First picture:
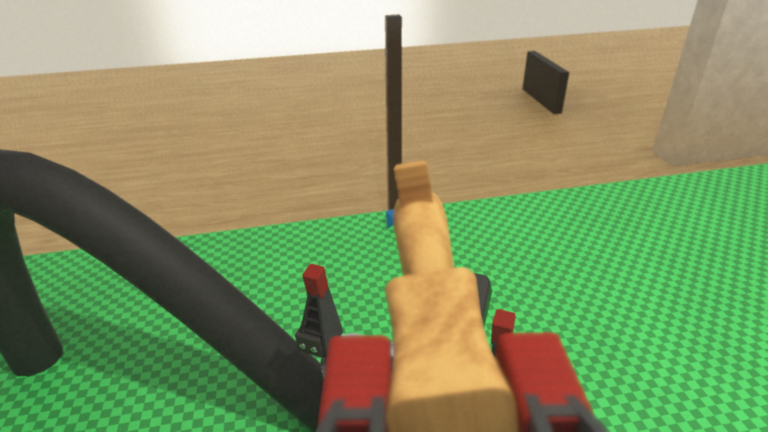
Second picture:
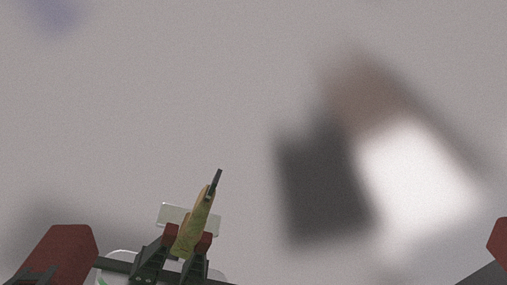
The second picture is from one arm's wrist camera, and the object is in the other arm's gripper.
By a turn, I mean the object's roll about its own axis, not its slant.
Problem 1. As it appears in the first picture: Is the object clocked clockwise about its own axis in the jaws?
no
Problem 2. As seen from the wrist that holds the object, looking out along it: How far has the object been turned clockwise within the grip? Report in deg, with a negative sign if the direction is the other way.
-9
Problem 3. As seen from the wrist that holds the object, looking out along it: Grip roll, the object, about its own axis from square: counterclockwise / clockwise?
counterclockwise
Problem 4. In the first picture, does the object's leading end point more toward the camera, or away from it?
away
